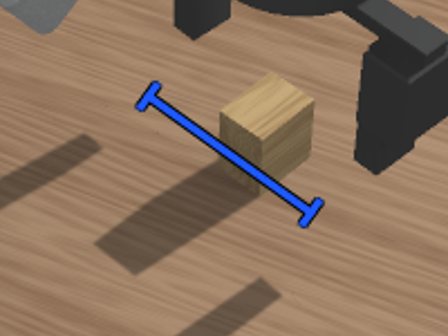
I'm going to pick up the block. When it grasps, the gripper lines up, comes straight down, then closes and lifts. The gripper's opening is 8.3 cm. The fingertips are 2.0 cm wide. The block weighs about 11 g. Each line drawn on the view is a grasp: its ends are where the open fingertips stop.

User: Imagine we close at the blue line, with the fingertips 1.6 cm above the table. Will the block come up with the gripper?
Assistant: Yes
